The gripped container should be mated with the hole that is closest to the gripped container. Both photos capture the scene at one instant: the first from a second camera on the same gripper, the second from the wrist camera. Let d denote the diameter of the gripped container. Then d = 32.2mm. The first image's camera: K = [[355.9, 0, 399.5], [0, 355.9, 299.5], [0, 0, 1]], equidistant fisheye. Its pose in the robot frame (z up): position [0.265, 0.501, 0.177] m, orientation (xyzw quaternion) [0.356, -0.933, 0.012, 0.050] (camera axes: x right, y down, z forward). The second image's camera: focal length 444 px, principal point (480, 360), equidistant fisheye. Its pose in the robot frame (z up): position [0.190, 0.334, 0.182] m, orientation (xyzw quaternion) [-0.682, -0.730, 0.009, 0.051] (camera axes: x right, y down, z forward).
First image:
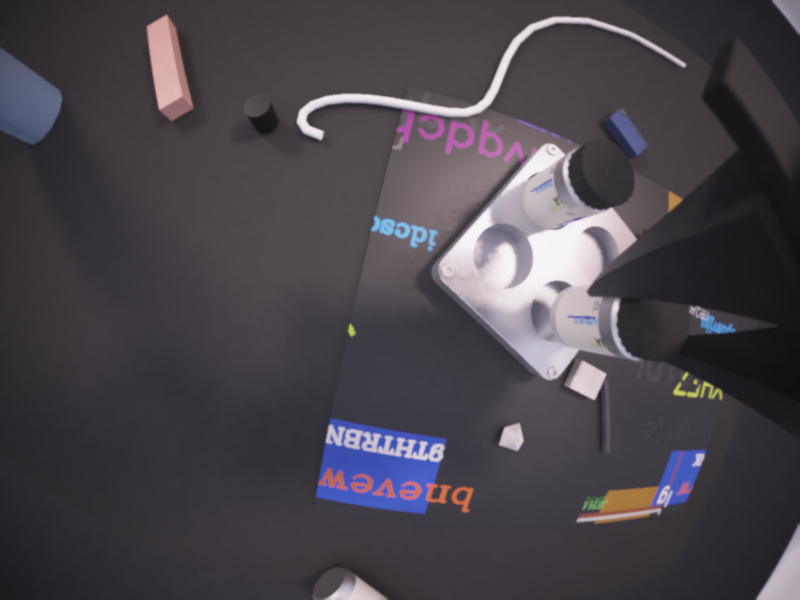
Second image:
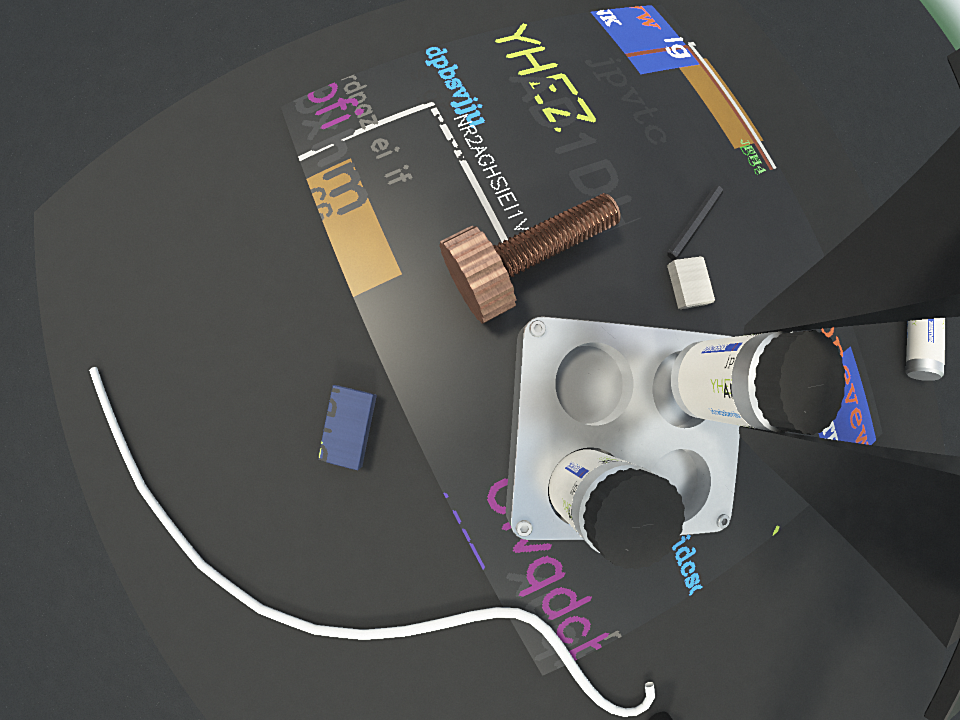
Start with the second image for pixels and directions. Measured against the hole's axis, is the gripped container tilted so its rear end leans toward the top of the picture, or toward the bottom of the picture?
down
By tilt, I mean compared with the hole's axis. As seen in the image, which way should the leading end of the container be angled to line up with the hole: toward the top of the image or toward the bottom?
bottom
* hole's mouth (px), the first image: (558, 311)
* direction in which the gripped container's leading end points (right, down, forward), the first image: [-0.06, 0.03, 1.00]
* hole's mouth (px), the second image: (686, 389)
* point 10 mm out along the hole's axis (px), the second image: (697, 388)
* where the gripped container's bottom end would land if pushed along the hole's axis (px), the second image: (686, 380)
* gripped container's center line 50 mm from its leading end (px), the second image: (776, 381)
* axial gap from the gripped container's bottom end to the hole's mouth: 12.4 mm
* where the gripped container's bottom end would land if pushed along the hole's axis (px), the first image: (562, 316)
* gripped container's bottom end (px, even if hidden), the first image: (574, 317)
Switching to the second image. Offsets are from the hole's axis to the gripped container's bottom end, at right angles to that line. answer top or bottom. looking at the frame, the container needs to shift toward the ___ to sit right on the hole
bottom
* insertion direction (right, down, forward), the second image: [-0.06, 0.08, 0.99]
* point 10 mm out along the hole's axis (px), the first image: (567, 312)
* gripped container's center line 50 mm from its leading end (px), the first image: (634, 319)
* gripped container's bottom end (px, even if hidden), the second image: (700, 379)
